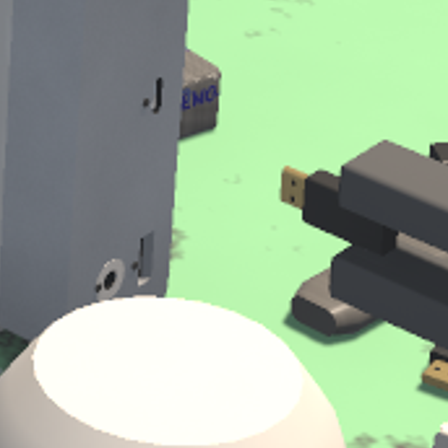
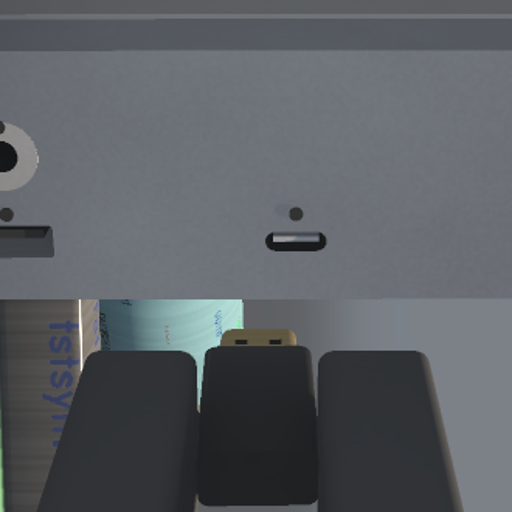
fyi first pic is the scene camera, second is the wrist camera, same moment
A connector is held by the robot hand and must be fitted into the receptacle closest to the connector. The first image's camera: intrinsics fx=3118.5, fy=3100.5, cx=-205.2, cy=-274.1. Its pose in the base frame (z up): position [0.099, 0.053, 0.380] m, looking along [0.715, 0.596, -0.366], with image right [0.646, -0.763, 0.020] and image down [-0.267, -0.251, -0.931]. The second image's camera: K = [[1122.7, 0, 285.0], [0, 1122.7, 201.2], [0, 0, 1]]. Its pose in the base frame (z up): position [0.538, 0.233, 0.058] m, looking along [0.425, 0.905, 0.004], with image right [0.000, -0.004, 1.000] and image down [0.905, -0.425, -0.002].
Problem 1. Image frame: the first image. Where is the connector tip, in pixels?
(283, 183)
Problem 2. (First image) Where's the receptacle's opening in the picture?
(157, 95)
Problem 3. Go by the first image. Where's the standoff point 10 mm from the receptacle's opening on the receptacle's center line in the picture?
(194, 111)
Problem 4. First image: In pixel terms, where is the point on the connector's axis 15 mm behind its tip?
(342, 208)
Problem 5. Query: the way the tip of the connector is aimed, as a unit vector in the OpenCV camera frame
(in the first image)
[-0.71, -0.26, 0.66]
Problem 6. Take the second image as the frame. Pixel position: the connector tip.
(258, 338)
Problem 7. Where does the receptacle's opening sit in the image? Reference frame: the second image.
(296, 241)
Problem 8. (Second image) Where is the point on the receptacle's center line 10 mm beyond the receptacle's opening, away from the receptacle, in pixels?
(297, 271)
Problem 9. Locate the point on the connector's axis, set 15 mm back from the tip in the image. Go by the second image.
(258, 408)
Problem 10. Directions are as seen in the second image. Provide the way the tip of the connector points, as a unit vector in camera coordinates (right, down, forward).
[-0.02, -0.35, 0.94]
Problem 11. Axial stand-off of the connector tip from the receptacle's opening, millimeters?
37 mm
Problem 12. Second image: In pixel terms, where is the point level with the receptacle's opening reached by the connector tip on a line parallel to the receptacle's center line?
(263, 210)
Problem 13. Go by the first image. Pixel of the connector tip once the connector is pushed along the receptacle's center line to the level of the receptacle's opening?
(142, 122)
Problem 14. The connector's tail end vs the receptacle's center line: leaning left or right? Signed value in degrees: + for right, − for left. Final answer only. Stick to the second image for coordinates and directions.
1
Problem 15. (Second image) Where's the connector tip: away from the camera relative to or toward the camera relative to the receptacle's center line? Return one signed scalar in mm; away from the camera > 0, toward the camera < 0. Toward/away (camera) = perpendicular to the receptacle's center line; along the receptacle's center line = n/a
-5
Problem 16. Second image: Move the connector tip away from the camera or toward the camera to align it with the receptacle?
Away
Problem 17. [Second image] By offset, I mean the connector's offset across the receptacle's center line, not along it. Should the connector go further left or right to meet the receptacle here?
right
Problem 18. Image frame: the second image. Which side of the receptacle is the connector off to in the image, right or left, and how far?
Left, 5 mm
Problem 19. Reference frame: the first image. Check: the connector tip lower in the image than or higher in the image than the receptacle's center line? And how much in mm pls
7 mm lower
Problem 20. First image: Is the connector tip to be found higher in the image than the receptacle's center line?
No
